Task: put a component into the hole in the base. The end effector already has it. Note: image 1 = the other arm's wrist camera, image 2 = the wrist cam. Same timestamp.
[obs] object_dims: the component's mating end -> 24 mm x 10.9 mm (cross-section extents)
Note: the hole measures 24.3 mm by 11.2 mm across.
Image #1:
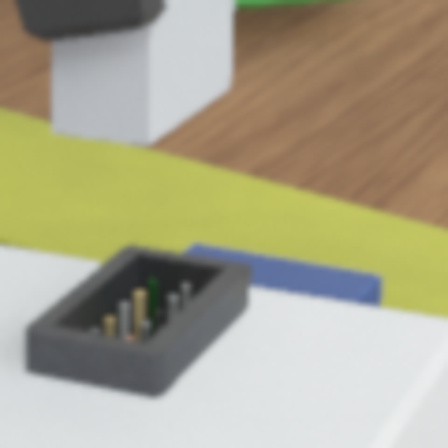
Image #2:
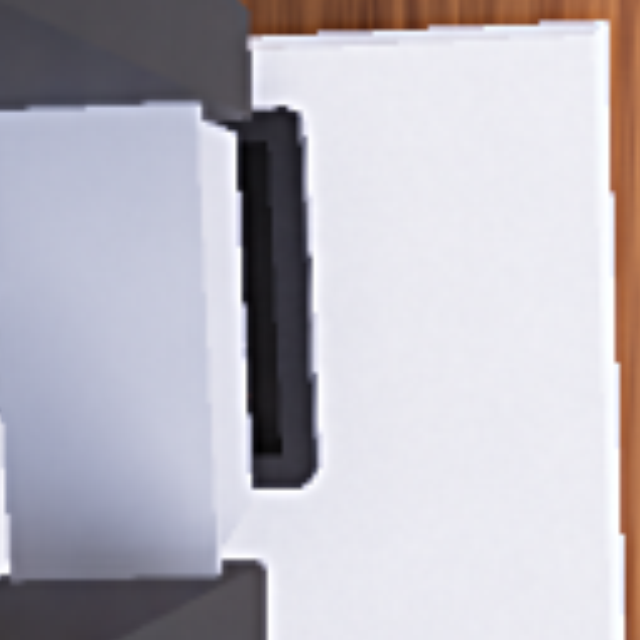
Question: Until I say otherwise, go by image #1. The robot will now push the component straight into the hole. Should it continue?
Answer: Yes. It's lined up and straight, so guide it straight in.
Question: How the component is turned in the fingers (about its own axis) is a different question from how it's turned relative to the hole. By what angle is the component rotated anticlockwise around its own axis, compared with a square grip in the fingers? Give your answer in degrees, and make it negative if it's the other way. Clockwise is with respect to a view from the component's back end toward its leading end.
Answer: 0
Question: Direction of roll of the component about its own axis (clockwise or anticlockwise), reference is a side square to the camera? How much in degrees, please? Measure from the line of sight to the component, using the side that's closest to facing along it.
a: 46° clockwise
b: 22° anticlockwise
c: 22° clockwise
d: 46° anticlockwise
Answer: c
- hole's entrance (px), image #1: (142, 295)
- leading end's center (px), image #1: (144, 111)
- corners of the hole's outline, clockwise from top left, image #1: (51, 325), (137, 253), (226, 267), (146, 343)
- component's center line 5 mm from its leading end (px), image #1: (145, 66)
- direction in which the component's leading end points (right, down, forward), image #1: [0.02, 0.95, 0.32]
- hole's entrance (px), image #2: (202, 302)
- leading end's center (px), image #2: (161, 322)
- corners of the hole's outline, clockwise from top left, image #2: (122, 146), (267, 140), (281, 456), (138, 460)
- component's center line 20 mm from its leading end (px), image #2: (105, 344)
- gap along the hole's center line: 21.8 mm
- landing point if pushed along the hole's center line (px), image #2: (203, 303)
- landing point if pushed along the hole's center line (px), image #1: (142, 296)
